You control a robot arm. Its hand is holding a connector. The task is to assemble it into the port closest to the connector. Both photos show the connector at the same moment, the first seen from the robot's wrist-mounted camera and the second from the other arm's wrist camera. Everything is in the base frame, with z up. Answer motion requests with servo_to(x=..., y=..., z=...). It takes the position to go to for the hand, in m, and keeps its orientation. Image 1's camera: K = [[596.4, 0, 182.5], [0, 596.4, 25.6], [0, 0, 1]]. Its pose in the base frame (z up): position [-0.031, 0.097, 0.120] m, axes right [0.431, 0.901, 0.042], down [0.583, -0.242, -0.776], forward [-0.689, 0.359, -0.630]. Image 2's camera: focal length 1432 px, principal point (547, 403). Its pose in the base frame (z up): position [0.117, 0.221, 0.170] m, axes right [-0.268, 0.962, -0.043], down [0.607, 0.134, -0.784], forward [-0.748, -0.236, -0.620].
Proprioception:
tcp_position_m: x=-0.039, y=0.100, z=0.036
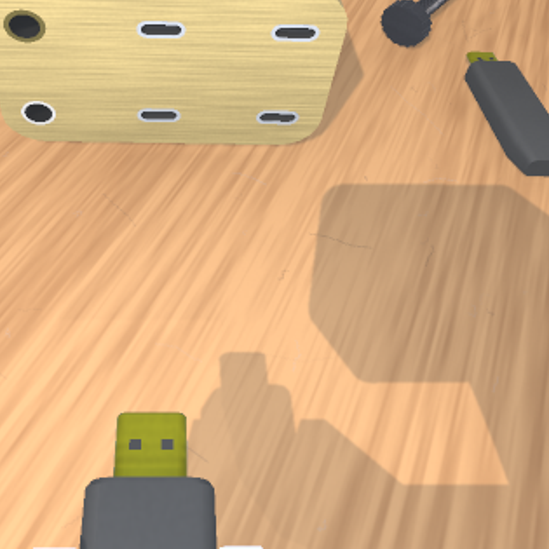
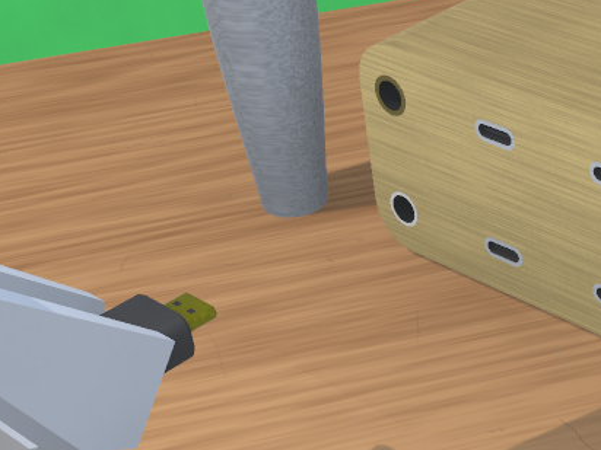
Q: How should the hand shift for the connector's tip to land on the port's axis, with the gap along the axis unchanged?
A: servo_to(x=-0.039, y=0.100, z=0.036)
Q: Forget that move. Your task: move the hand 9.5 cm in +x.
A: servo_to(x=0.056, y=0.100, z=0.036)
